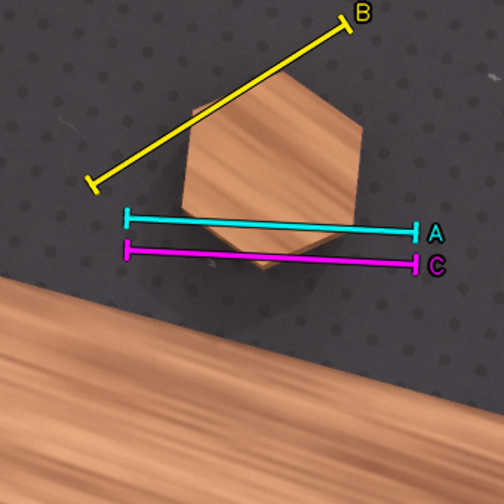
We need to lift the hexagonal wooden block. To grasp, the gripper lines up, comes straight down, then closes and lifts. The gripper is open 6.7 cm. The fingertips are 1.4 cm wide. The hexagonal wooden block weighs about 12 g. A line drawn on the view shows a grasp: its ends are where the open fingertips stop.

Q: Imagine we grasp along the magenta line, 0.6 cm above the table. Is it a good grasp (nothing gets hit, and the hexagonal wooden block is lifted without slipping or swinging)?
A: No.
